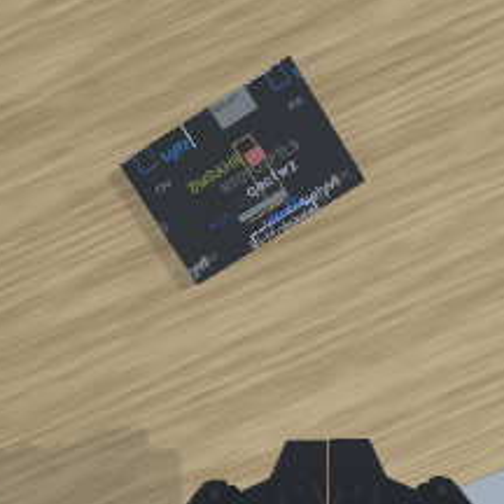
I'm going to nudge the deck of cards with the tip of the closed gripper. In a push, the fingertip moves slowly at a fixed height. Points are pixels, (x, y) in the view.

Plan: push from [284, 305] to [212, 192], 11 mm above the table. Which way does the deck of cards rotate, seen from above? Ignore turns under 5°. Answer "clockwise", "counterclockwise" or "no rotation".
clockwise
